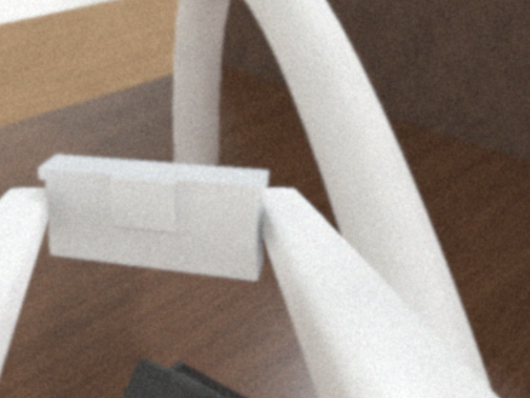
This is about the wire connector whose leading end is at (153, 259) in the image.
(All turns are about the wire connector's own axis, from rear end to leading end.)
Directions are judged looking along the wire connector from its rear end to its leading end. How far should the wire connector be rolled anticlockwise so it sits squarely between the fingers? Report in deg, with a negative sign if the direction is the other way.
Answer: 17.7

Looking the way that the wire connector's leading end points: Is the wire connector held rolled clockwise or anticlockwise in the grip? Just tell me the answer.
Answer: clockwise

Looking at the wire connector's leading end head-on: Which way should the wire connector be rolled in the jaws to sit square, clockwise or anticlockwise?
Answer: clockwise
